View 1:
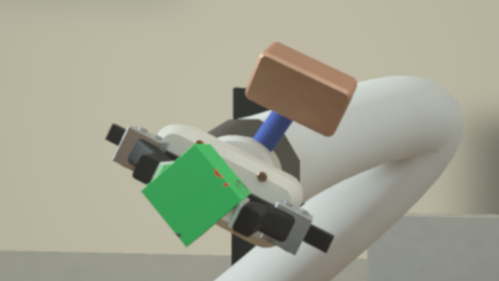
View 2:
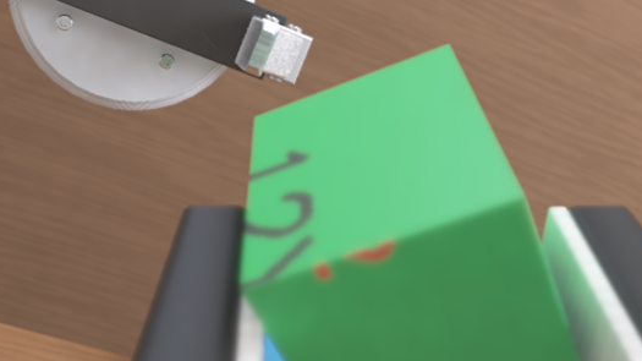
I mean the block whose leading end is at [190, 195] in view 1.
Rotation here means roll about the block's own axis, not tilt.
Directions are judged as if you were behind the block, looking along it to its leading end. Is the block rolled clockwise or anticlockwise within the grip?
Anticlockwise

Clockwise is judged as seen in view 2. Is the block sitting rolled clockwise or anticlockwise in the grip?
Anticlockwise

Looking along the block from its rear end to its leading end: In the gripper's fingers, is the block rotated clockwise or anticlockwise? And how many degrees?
23° anticlockwise

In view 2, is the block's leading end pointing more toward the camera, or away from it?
Away

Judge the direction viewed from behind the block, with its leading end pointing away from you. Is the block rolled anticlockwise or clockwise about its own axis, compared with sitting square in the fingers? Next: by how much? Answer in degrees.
23° anticlockwise

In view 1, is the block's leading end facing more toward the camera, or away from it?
Toward
